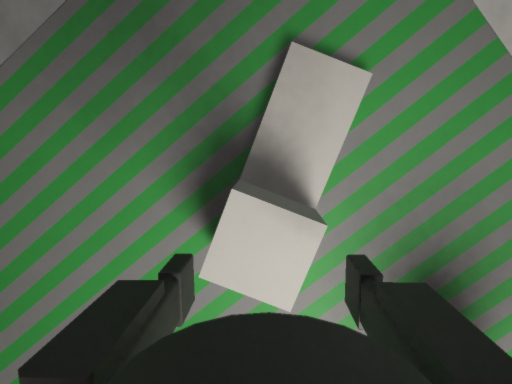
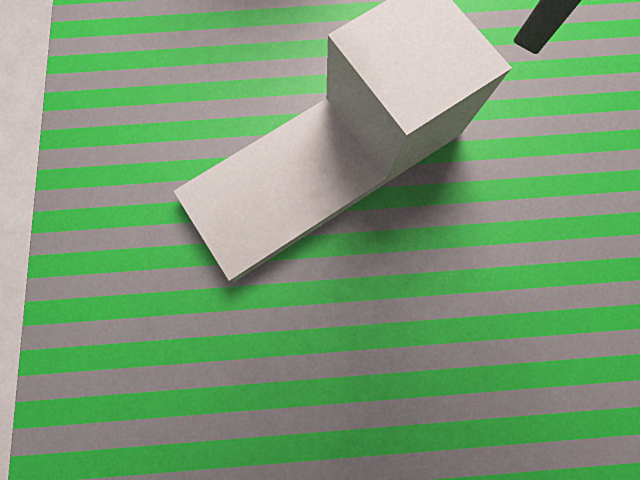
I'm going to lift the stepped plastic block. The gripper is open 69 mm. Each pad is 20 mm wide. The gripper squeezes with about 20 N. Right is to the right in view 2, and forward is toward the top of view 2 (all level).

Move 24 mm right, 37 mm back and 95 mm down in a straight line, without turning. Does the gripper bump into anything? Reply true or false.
true
